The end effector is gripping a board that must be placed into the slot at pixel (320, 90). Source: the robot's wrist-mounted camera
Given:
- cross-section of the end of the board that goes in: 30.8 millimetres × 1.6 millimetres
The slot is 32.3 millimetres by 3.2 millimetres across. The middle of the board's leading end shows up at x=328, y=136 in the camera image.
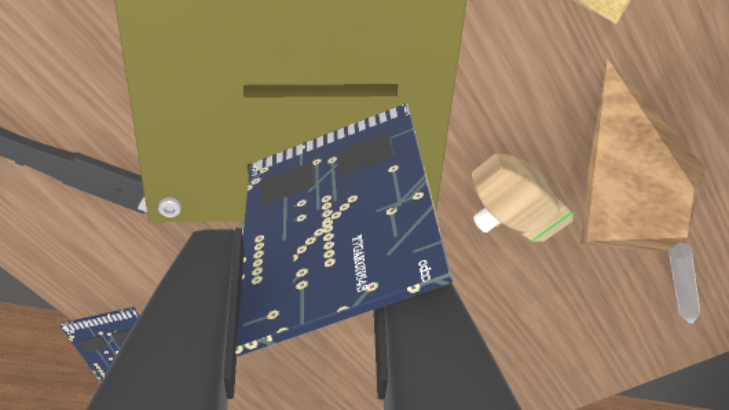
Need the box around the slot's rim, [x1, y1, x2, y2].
[243, 83, 398, 97]
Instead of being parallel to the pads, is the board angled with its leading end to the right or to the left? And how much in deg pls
Left, 0.9°
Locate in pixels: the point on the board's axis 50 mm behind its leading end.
x=340, y=312
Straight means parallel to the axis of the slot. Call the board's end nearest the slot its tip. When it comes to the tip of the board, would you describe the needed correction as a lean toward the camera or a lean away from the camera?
Toward
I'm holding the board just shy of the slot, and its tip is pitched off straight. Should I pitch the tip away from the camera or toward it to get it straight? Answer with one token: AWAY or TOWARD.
TOWARD
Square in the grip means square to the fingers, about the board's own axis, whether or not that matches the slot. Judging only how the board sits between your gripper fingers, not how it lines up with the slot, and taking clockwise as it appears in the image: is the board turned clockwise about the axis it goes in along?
No
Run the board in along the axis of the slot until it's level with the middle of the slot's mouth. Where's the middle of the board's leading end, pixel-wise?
x=322, y=59
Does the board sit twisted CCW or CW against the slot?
It sits twisted 23.9° CCW.
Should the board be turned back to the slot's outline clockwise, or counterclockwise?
clockwise
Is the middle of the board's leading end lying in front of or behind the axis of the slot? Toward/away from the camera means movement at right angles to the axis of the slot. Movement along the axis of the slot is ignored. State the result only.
In front
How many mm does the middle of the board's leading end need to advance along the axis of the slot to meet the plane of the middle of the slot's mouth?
26 mm
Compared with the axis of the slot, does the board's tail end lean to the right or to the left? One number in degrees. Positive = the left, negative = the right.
0.5
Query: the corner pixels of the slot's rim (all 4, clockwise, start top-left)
x=243, y=84, x=398, y=83, x=397, y=96, x=243, y=97
